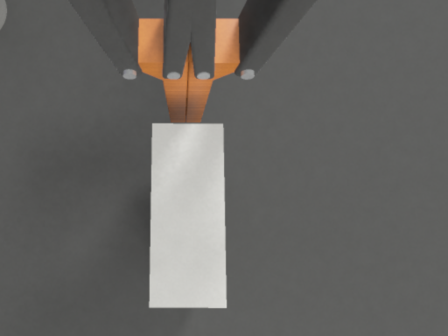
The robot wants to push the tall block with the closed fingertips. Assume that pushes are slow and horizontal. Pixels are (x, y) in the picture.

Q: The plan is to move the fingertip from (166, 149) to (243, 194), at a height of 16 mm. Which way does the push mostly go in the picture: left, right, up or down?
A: right

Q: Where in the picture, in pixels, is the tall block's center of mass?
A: (185, 221)

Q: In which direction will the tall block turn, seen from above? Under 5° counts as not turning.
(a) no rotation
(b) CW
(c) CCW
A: b
